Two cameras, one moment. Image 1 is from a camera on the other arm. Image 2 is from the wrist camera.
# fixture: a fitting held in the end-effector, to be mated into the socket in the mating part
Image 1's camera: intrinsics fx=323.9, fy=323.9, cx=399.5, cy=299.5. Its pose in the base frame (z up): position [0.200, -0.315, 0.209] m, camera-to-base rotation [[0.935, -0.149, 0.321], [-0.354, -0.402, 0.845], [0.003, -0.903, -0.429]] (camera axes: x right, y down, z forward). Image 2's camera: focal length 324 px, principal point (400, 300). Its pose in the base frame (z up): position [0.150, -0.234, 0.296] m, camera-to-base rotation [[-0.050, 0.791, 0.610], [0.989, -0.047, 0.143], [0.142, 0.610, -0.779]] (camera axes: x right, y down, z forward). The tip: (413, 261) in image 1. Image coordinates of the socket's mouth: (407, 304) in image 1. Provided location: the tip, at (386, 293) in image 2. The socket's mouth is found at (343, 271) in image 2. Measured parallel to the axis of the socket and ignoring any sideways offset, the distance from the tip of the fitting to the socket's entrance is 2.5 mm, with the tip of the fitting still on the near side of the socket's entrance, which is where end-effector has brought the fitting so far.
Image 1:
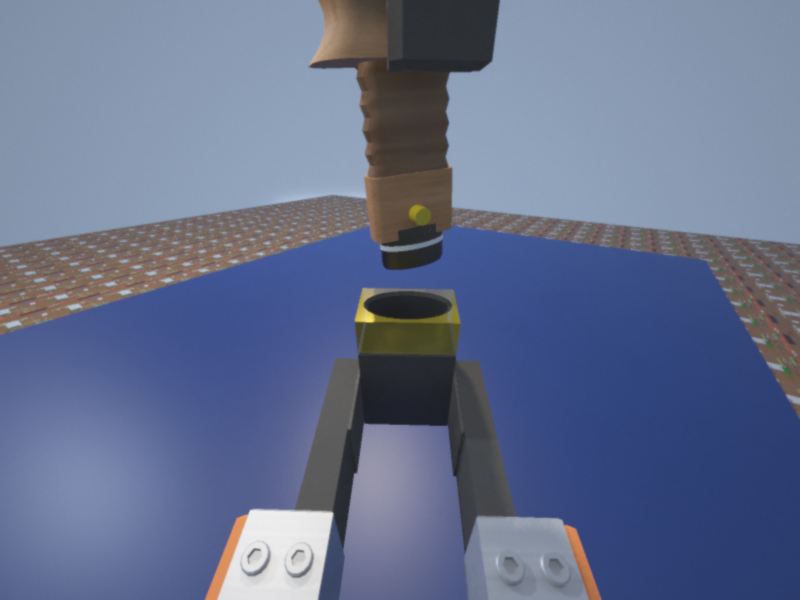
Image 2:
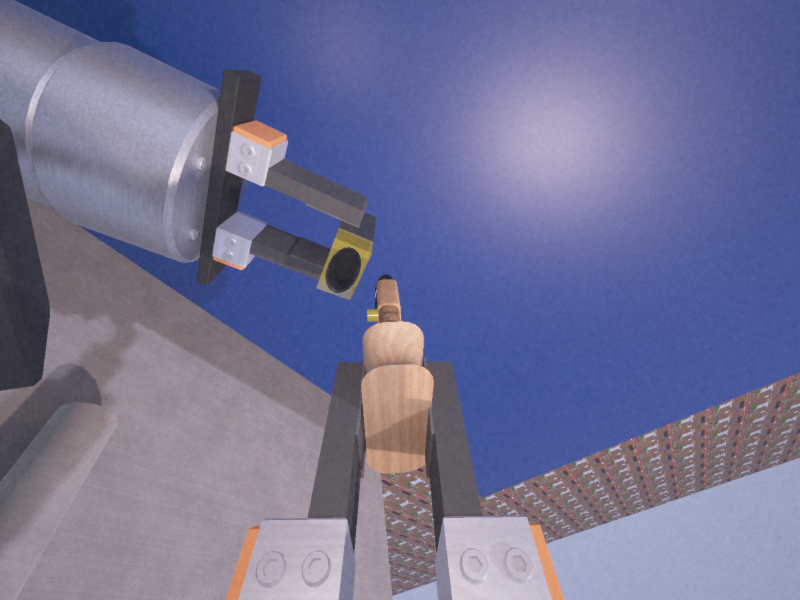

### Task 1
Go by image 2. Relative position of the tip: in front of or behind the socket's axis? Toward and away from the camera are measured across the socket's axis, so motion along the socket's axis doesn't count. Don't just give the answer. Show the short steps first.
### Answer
Image 2: tip at (386, 293), socket at (343, 271)
Image 1: tip at (413, 261), socket at (407, 304)
Let g be the gap along the axis, d the offset away from image 2's camera, and s the offset to the right in image 2
s ≈ 21.2 mm
In image 2 it looks 5.0 mm out along the axis: 0.51 g + 0.85 d - 0.12 s = 5.0
In image 1 it looks 14.7 mm out along the axis: 0.83 g + 0.14 d + 0.54 s = 14.7
Solving: g = 2.7 mm, d = 7.3 mm
=> behind

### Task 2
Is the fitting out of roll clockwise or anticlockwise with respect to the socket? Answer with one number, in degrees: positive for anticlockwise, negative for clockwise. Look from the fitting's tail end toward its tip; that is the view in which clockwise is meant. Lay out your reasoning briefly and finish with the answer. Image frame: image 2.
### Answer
Across its tip, its midline runs from (375, 294) to (397, 293)
Matched to the socket, that would run from (376, 290) to (396, 297)
So it's rolled about 24° anticlockwise
=> 24

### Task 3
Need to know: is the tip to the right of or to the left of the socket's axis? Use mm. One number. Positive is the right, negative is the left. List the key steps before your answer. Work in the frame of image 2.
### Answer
Tip at (386, 293), socket at (343, 271)
Gap along the axis ≈ 2.5 mm
Pushed straight in, it lands at (386, 290)
Its miss has a component of 45.5 px to the right
Scale that way ≈ 2.14 px/mm
Offset = 45.5 / 2.14 = 21.3 mm
=> 21.3

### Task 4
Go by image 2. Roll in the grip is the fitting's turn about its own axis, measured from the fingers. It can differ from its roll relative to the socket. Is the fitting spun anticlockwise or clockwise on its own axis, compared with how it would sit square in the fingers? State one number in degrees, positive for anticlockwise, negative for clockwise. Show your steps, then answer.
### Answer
Across its tip, its midline runs from (375, 294) to (397, 293)
Square in the fingers, that would run from (375, 294) to (397, 293)
So it's rolled about 0°
=> 0

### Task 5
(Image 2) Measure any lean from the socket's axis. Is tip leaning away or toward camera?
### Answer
away

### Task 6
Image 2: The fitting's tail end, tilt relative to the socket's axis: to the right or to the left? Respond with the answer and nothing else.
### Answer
right
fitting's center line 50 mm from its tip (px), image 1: (404, 85)
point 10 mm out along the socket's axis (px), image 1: (408, 273)
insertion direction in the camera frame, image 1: [0.00, 0.83, 0.55]
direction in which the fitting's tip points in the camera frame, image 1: [0.06, 0.86, 0.51]
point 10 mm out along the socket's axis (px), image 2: (340, 282)
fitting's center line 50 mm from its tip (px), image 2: (392, 368)
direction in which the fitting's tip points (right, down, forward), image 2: [-0.08, -0.53, 0.84]
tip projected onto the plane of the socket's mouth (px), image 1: (413, 267)

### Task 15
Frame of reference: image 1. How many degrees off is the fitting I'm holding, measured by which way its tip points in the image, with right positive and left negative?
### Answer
4°

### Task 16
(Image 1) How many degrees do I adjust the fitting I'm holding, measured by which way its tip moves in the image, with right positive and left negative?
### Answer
-4°
